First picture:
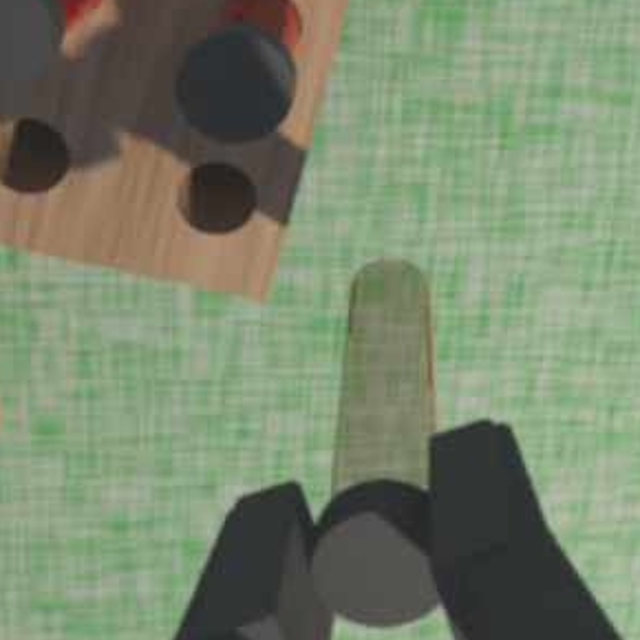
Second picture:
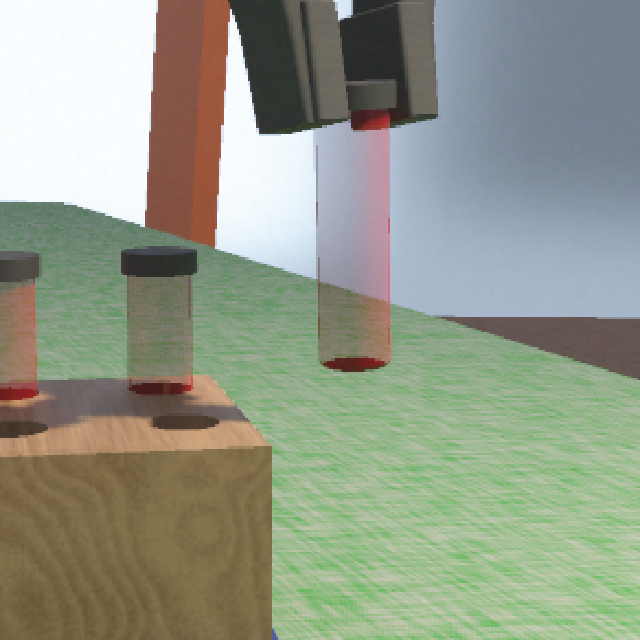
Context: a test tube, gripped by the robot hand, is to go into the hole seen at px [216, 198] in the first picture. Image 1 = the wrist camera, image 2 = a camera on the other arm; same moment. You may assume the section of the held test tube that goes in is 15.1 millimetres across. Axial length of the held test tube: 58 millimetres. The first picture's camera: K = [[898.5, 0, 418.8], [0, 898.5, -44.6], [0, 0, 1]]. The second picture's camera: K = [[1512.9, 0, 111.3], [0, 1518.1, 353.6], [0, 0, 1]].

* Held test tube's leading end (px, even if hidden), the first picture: (390, 291)
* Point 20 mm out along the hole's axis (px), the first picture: (197, 254)
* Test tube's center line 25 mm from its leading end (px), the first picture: (387, 384)
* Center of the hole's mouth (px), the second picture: (183, 422)
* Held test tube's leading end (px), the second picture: (354, 364)
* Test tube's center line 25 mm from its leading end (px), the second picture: (353, 246)
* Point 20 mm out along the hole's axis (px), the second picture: (182, 329)
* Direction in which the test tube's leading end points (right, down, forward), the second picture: [0.05, 0.98, 0.21]
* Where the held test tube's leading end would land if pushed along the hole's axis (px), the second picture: (354, 419)
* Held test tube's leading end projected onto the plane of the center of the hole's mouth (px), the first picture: (388, 256)

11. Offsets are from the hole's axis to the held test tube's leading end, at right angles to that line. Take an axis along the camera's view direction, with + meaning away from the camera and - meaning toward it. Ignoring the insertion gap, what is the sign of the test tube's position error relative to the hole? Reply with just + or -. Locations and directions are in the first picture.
+

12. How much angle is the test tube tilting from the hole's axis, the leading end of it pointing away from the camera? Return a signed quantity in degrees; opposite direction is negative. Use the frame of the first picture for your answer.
-1

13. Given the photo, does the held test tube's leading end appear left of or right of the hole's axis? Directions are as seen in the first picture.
Right

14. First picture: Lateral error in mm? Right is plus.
35.4 mm

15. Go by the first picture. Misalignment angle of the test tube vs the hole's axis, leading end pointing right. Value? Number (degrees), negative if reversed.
2

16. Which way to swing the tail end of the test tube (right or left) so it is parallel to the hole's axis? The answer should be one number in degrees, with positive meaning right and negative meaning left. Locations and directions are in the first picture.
2

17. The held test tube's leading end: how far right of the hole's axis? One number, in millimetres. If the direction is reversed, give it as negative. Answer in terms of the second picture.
36.3

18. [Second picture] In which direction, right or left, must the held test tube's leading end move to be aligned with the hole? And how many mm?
36.3 mm left
